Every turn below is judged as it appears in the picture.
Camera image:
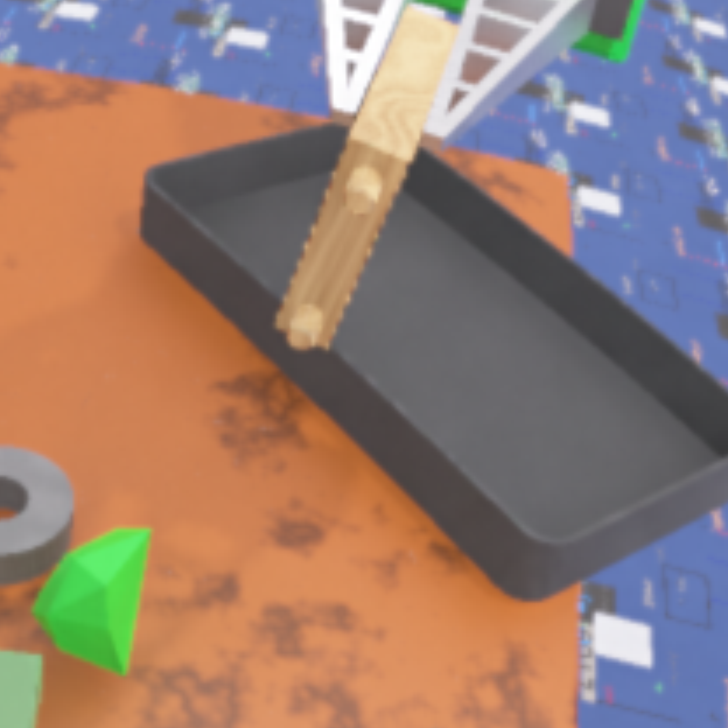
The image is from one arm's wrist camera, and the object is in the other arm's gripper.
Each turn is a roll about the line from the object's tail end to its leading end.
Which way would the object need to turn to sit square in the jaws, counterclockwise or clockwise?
Counterclockwise
